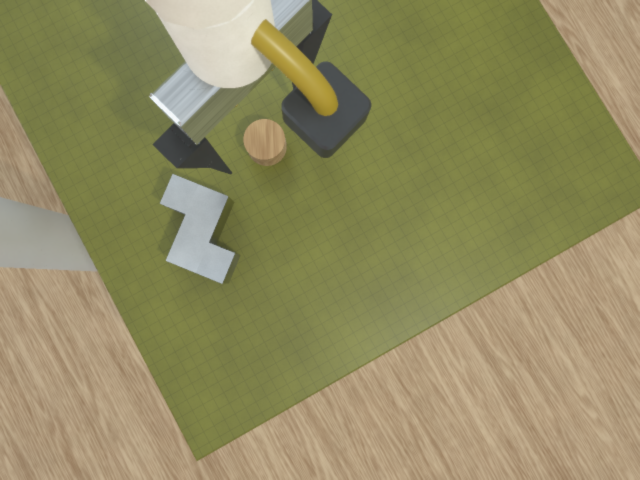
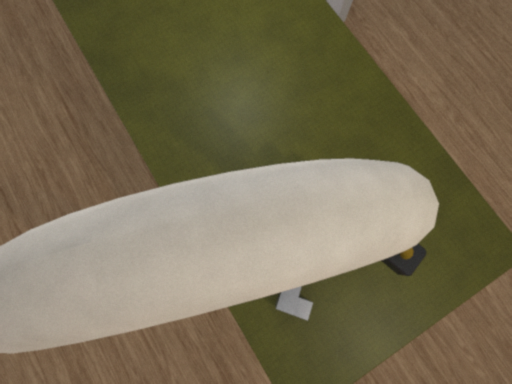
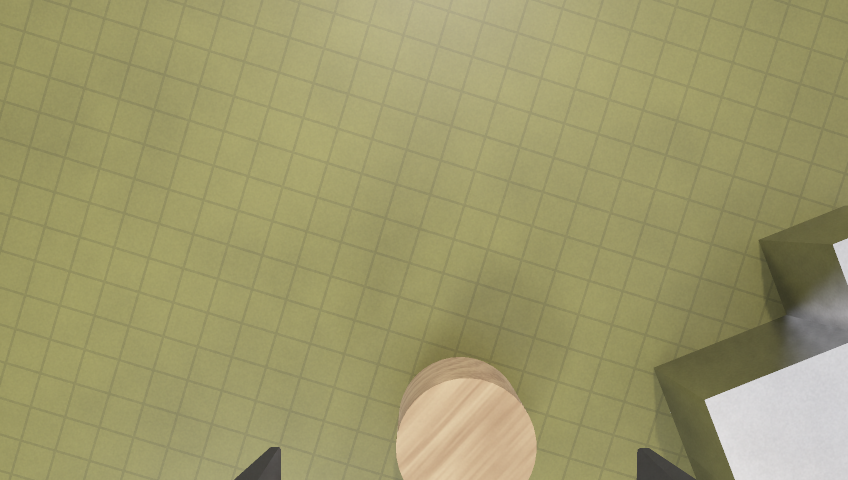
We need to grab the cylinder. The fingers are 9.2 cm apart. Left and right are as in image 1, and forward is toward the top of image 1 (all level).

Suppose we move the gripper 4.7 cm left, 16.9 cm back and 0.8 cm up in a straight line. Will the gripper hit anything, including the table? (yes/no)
no
